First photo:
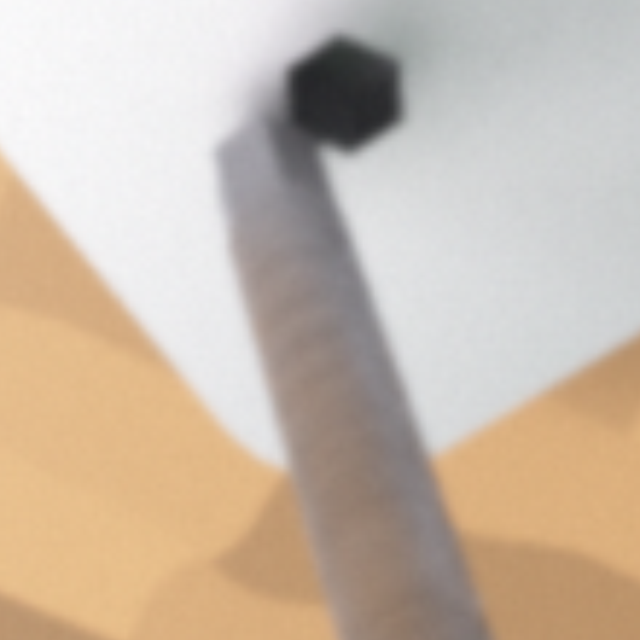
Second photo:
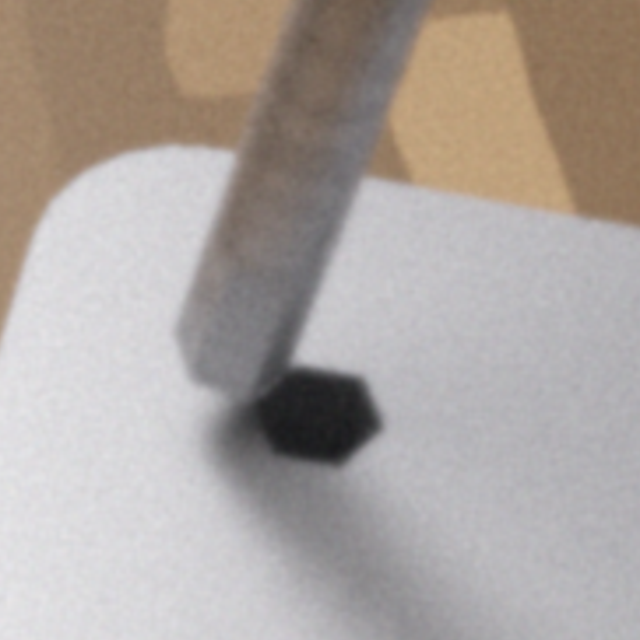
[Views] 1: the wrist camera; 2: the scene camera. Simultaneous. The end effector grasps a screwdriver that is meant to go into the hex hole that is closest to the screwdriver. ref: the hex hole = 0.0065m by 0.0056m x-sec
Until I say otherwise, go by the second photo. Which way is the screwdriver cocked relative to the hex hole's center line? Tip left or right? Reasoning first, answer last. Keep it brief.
Tip at (229, 355)
20 mm back along its center line: (324, 97)
If it were straight, that would be at (246, 77)
The difference has a component of 80.1 px right
At about 22.94 px/mm, that's 80.1 / 22.94 = 3.5 mm
Its tail end leans asin(3.5 / 20) = 10° that way, so its tip points left
Answer: left

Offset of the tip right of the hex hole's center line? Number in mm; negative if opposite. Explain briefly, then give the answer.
Tip at (229, 355), hex hole at (318, 415)
Gap along the axis ≈ 3.0 mm
Pushed straight in, it lands at (226, 394)
Its miss has a component of 93.6 px left
Scale that way ≈ 21.27 px/mm
Offset = 93.6 / 21.27 = 4.4 mm
Answer: -4.4

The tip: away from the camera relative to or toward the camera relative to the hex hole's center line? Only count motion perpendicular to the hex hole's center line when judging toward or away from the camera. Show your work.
The second photo: tip at (229, 355), hex hole at (318, 415)
The first photo: tip at (265, 167), hex hole at (344, 95)
Let g be the gap along the axis, d the offset away from the second photo's camera, and s the offset to the right in the second photo
s ≈ -4.4 mm
In the second photo it looks 2.4 mm out along the axis: 0.6 g + 0.8 d + 0.01 s = 2.4
In the first photo it looks 3.6 mm out along the axis: 0.42 g - 0.62 d - 0.66 s = 3.6
Solving: g = 2.9 mm, d = 0.9 mm
Answer: away

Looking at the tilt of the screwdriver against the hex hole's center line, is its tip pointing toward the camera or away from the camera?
away
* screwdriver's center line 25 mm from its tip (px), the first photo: (328, 367)
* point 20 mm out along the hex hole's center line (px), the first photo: (335, 287)
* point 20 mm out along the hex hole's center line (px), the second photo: (342, 143)
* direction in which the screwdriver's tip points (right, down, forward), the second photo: [-0.17, 0.50, 0.85]
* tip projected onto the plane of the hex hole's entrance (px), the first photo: (267, 140)

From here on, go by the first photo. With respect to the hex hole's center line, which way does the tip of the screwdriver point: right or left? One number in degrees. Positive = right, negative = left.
-8

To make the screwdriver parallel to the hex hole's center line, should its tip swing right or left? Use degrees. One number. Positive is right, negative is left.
8

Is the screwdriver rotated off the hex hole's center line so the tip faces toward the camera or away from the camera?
away

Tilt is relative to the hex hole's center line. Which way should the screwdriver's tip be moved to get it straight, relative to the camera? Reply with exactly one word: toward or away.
toward
